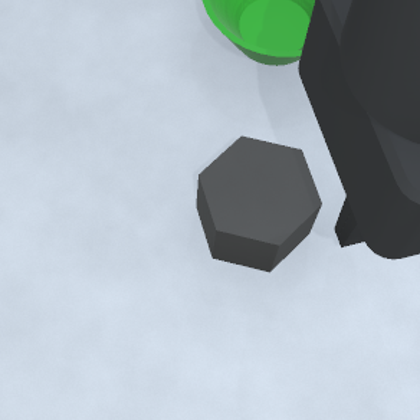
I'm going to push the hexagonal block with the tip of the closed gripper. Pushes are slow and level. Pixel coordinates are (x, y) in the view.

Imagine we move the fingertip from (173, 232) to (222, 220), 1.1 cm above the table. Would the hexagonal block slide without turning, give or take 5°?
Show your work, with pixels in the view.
In the view, it goes mostly right.
The center of mass is at (256, 205). Projected to the push's height, it's at (254, 211).
The push's line passes through the center of mass.
Pushing right, through the center of mass, slides it with almost no turn.
Answer: Yes.
